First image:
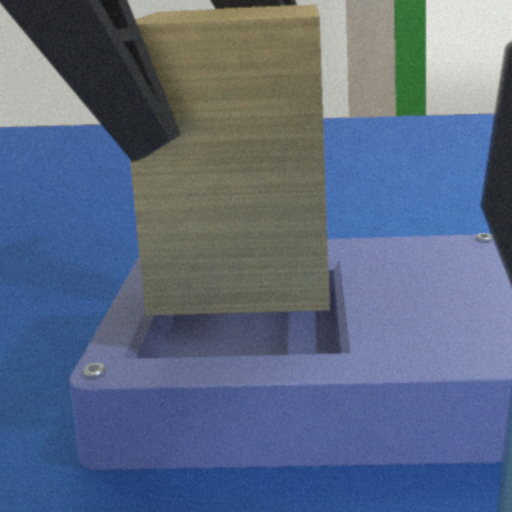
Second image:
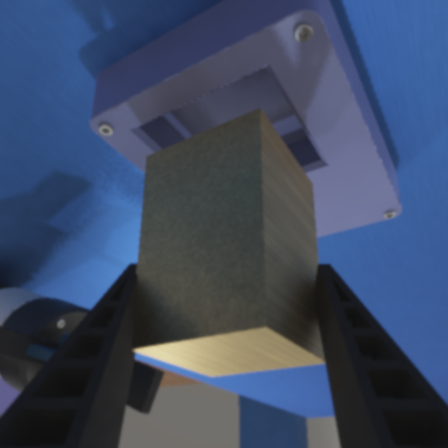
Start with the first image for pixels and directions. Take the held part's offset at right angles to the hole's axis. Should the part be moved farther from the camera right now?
Yes
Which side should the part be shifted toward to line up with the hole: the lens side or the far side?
the far side
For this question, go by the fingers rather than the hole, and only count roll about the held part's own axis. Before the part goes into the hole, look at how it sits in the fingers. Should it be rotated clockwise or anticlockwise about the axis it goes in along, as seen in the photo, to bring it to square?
It should be rotated clockwise.
